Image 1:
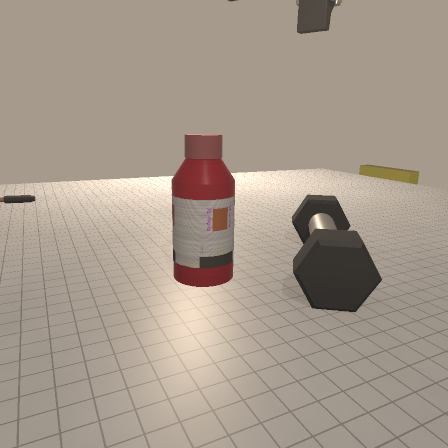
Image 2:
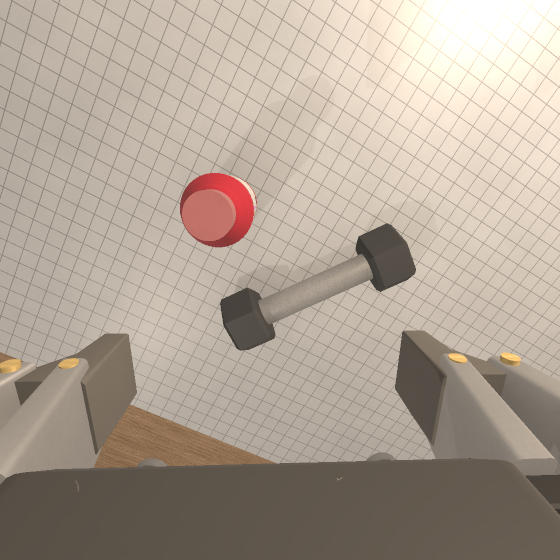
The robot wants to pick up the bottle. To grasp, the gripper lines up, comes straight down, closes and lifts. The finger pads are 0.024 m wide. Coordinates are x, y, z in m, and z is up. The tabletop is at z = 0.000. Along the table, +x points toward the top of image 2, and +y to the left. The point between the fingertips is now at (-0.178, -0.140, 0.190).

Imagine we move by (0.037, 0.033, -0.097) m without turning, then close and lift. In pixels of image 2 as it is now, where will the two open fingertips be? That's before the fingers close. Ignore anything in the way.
(134, 224) and (289, 224)

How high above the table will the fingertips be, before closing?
0.092 m

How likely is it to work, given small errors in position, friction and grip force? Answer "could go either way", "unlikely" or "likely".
likely

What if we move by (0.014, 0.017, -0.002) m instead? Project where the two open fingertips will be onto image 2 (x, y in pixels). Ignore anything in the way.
(81, 326) and (353, 323)

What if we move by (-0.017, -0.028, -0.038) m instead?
(228, 351) and (419, 349)

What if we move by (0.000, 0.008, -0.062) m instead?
(164, 301) and (338, 300)
